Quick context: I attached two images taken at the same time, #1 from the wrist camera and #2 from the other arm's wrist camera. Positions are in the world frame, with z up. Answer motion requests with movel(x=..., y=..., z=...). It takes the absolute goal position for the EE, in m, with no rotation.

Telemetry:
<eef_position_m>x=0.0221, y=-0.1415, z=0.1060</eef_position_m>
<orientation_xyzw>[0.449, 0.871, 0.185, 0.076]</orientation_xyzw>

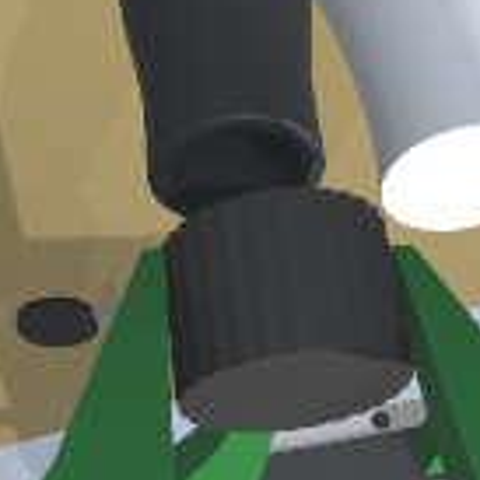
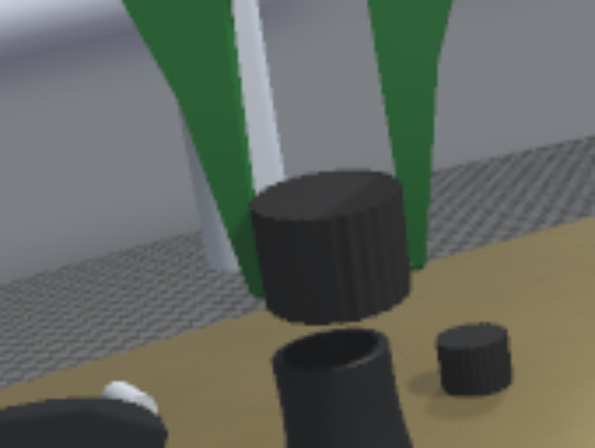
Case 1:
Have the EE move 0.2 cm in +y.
movel(x=0.0221, y=-0.1395, z=0.1060)
